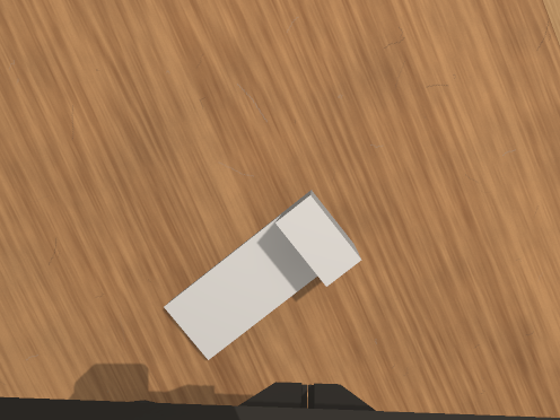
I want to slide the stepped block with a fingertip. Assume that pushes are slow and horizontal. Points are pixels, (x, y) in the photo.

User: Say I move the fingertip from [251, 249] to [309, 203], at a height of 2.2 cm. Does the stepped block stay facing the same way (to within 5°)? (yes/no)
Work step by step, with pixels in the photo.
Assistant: In the photo, it goes mostly right.
The center of mass is at [281, 260].
The push's line passes above the center of mass.
Pushing right, above the center of mass, turns it clockwise.
Answer: no
